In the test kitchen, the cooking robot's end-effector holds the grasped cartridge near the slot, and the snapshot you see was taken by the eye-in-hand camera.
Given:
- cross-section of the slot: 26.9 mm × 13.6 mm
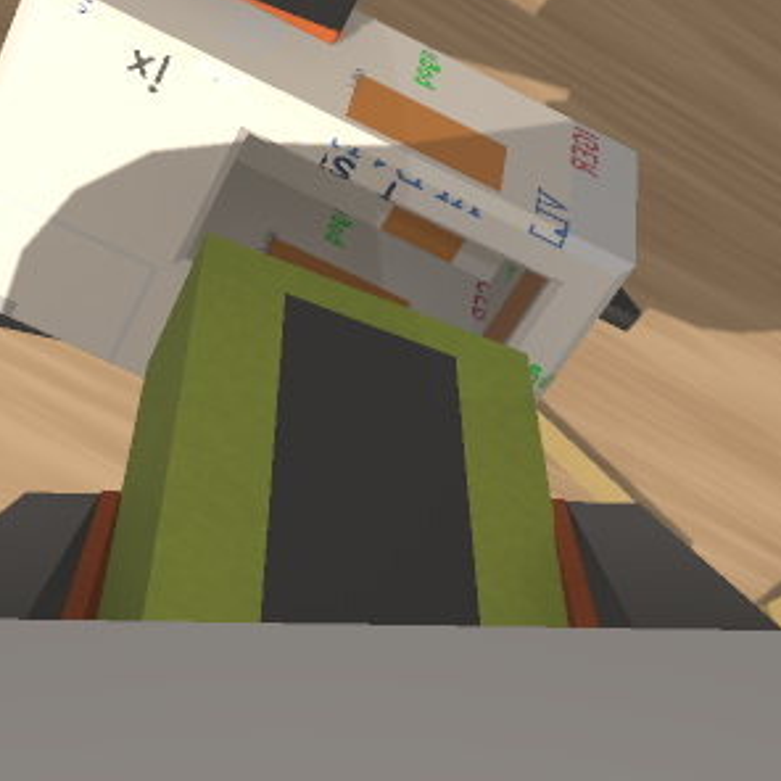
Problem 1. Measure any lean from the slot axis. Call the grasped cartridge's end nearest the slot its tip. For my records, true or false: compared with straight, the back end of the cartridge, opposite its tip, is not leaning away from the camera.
True

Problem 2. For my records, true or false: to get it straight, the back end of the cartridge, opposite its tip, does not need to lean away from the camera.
False

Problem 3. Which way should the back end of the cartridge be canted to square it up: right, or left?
It should be canted left.

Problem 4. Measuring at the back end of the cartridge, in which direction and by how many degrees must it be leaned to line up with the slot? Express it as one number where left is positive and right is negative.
+7°

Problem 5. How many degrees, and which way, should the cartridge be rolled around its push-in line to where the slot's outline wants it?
2° clockwise.

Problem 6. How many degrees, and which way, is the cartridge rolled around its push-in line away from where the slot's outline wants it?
2° counterclockwise.

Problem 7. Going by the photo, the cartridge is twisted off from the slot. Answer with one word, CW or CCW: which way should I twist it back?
CW

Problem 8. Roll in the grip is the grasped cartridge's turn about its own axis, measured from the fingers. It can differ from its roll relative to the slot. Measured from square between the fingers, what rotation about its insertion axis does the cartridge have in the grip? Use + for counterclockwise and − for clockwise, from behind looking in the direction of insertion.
-22°
